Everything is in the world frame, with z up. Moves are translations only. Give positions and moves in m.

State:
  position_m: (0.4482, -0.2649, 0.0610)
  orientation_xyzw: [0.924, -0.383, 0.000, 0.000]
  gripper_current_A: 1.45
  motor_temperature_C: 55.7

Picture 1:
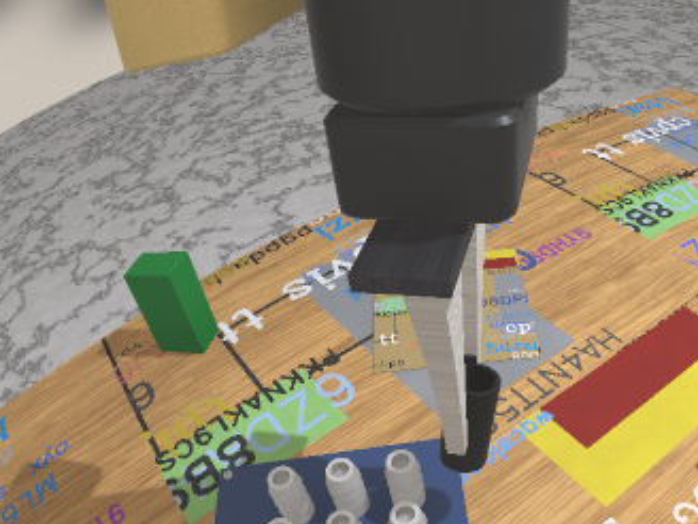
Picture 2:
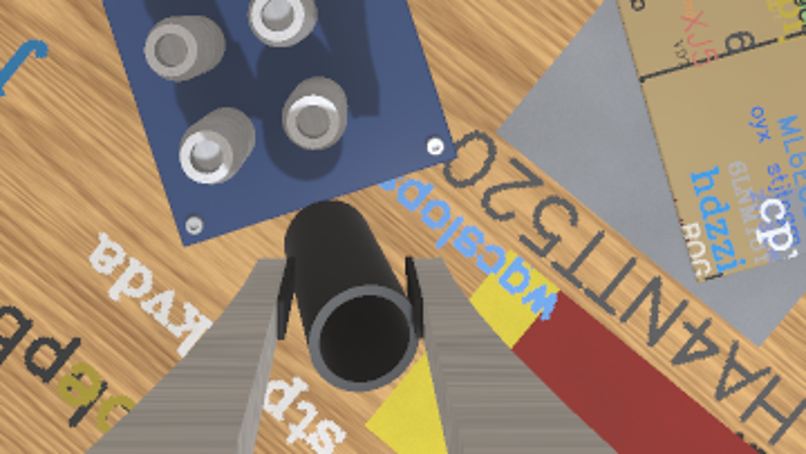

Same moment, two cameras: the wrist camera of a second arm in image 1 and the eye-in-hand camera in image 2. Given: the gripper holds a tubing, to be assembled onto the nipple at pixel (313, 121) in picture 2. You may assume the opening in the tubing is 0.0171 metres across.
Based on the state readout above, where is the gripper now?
(0.4482, -0.2649, 0.0610)
